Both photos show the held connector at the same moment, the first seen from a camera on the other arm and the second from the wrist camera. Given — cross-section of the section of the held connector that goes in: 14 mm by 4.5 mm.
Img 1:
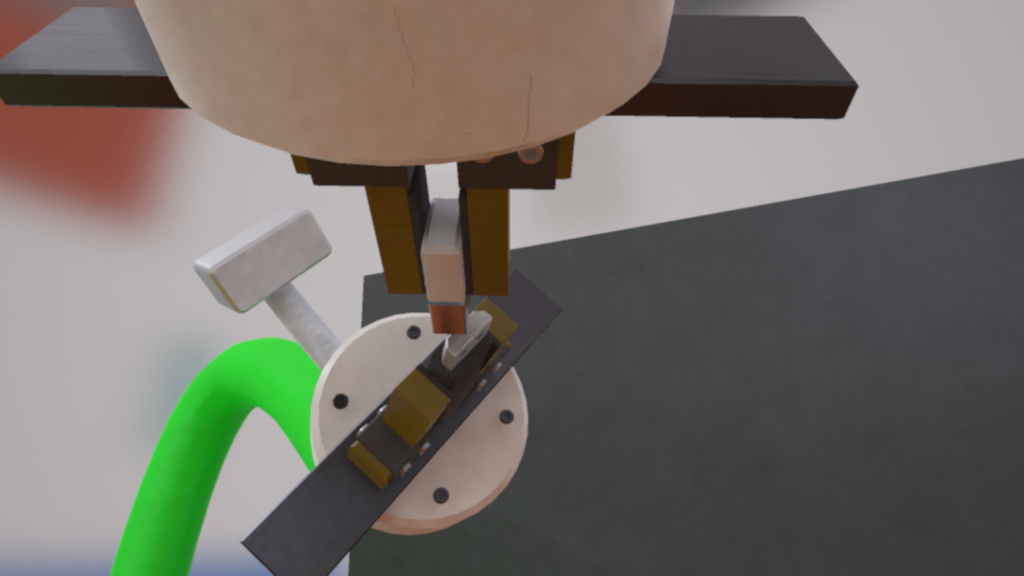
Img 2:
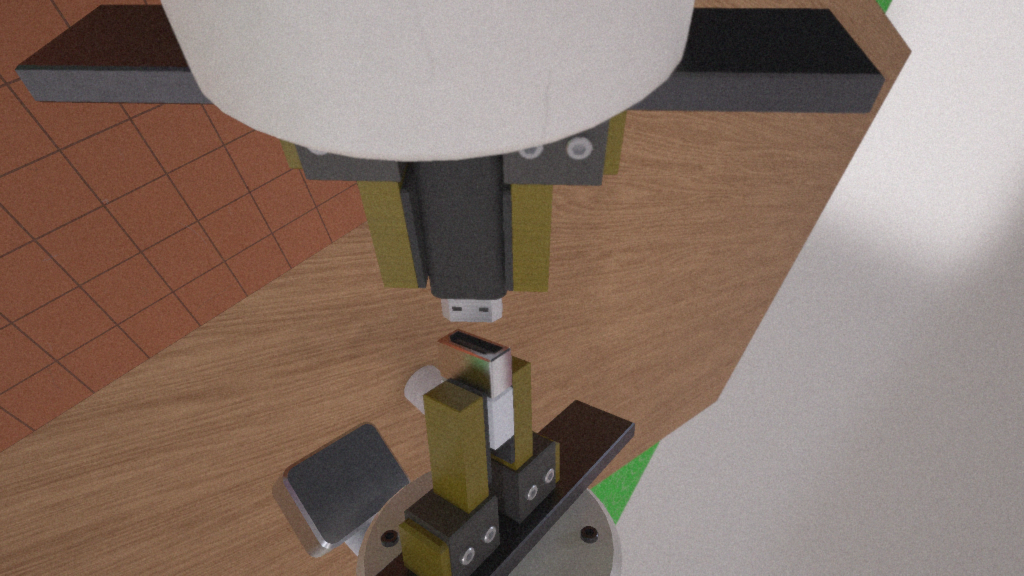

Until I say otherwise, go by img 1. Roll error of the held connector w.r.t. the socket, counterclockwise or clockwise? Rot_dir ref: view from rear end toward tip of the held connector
Counterclockwise
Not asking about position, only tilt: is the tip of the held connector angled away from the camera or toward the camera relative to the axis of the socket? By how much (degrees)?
Toward, 13°
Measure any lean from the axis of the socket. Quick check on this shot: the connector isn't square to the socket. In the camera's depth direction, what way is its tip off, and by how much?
Toward the camera, 13°
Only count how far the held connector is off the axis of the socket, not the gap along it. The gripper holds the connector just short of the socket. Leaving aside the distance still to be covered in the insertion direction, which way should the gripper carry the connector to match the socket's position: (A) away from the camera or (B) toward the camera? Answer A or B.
A
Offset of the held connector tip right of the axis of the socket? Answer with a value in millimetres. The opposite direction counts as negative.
2.7
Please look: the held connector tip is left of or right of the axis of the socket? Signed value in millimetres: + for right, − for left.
2.7
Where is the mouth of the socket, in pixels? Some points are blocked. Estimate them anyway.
(453, 306)
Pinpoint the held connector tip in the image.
(467, 330)
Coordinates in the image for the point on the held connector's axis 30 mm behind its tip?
(451, 379)
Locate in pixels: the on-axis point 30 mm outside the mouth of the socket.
(461, 380)
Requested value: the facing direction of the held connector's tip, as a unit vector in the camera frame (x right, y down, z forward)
[0.21, -0.52, -0.83]
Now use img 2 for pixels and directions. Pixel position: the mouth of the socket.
(473, 343)
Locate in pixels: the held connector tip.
(472, 316)
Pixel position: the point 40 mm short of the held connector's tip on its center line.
(459, 164)
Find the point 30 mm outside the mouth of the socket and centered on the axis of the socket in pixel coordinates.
(465, 220)
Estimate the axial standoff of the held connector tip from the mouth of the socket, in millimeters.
5.1 mm
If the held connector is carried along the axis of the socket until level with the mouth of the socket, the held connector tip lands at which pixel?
(473, 334)
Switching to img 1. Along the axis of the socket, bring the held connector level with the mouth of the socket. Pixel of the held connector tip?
(466, 315)
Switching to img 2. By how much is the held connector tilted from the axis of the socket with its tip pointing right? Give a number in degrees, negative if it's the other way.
1
